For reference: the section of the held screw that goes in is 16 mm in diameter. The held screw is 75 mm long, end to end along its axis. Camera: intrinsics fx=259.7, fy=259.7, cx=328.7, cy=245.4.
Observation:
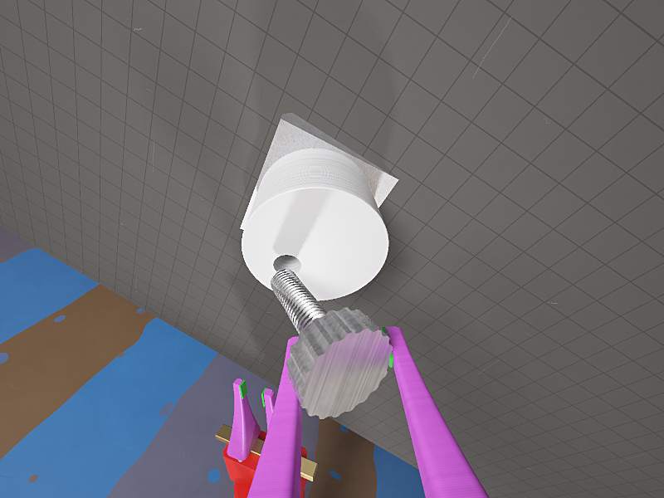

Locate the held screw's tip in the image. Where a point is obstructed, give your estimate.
(283, 280)
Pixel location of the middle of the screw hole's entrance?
(287, 265)
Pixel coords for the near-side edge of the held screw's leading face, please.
(282, 269)
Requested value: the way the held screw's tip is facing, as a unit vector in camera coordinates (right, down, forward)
[-0.46, -0.34, 0.82]
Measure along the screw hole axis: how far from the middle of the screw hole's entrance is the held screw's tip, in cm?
1.23 cm
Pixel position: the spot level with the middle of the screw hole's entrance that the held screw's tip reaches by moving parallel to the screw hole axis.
(284, 266)
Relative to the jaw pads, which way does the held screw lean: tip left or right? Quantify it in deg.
left, 26°
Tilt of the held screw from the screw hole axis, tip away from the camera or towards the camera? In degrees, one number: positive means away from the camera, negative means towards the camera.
20
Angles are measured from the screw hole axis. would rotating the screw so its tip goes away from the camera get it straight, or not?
no
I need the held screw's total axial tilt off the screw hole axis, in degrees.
29°
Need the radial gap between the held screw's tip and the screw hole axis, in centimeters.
0.17 cm
